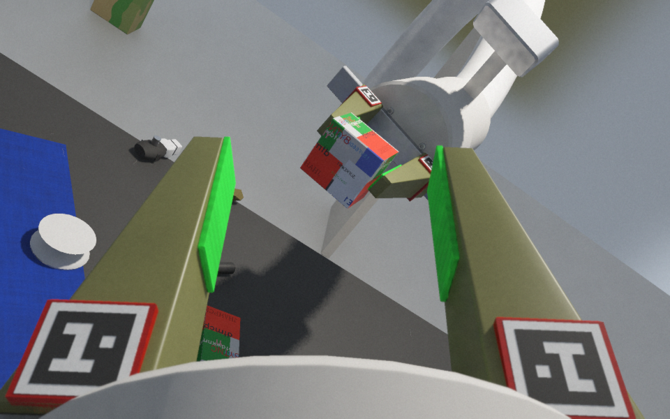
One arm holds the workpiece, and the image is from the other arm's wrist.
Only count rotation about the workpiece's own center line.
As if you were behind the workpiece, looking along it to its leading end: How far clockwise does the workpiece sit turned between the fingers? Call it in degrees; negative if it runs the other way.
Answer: 8
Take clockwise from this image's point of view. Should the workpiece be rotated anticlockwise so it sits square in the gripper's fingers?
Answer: No
